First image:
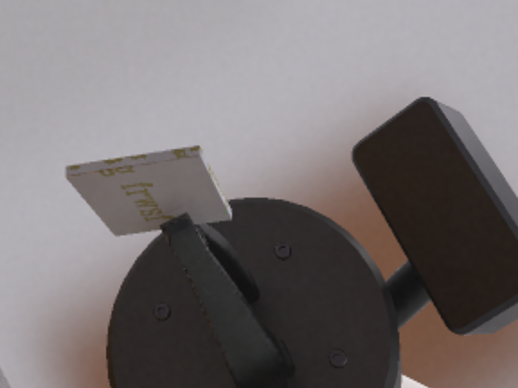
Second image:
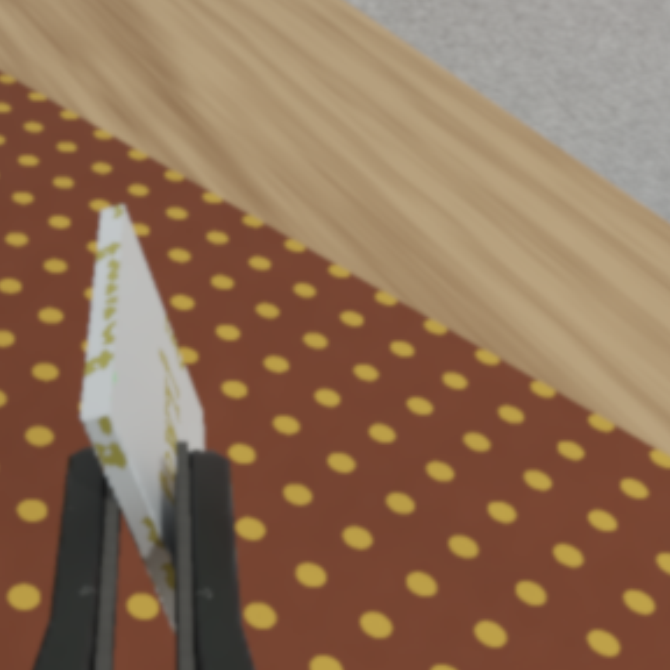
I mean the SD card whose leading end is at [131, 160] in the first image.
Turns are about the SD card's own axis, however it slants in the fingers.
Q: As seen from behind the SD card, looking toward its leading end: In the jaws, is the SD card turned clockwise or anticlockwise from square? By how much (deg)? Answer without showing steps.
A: Anticlockwise, 19 degrees

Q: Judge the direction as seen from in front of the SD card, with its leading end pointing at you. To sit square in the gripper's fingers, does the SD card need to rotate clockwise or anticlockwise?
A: Anticlockwise

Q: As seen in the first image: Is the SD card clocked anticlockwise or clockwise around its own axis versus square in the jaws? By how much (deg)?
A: Clockwise, 19 degrees

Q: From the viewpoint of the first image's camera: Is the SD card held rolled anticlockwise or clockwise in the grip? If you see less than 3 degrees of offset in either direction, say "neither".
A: Clockwise
